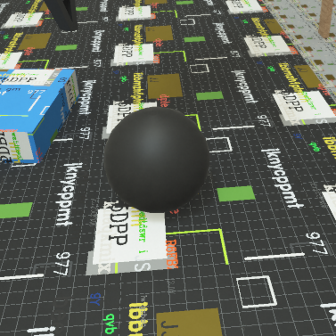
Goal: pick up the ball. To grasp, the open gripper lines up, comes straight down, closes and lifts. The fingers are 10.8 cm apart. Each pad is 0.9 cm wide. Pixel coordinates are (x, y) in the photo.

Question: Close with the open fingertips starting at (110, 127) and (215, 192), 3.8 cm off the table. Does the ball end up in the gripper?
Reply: Yes
